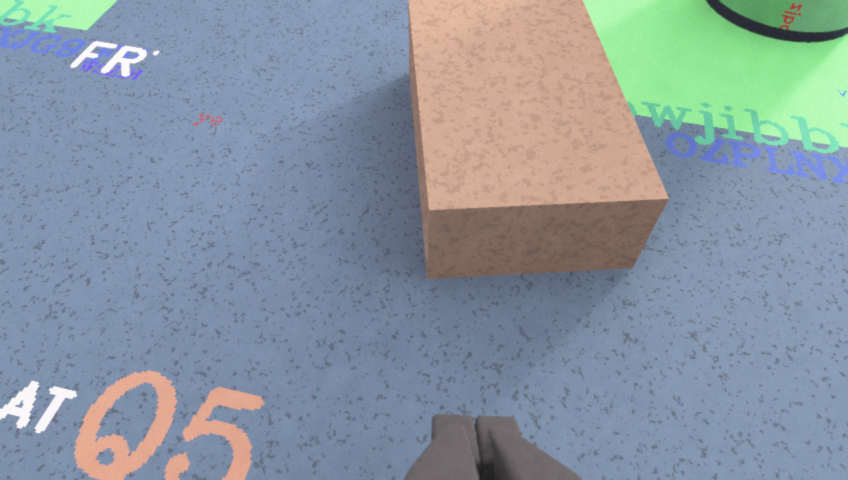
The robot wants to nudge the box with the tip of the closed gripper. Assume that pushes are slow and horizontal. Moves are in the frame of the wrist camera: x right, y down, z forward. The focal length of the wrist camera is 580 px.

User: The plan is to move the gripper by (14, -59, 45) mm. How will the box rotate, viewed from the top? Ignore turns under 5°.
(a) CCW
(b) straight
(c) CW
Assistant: b

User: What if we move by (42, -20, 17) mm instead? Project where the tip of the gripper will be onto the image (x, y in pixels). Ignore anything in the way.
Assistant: (646, 327)
